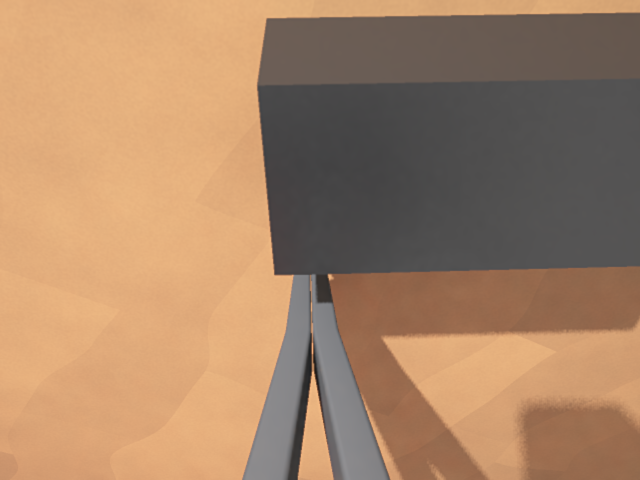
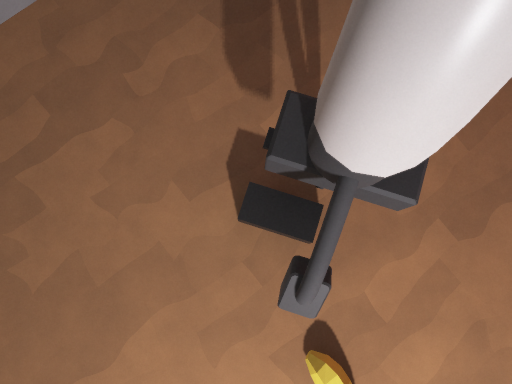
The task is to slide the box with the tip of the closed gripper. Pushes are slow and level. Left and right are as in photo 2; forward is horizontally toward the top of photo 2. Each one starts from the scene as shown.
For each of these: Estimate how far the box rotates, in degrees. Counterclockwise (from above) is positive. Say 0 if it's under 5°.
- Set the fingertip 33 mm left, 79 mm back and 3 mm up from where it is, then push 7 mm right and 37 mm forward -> 29
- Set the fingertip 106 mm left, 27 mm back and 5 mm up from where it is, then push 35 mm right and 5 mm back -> 0
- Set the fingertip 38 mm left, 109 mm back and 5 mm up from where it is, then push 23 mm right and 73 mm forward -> 39
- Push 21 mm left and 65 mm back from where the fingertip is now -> -48
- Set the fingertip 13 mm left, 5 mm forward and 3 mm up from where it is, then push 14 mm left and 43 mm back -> -24
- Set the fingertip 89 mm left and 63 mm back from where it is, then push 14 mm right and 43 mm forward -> -36
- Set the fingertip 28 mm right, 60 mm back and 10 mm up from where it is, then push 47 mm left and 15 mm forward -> 0
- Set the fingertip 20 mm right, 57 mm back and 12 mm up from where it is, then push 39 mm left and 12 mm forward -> 0
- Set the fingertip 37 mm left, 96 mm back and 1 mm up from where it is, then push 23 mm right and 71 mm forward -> 50
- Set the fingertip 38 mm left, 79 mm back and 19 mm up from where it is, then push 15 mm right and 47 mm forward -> 42
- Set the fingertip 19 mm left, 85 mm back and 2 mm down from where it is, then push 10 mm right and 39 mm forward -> 30
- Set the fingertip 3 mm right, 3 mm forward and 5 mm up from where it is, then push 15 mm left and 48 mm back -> -26
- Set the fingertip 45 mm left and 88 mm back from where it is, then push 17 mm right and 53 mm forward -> 36
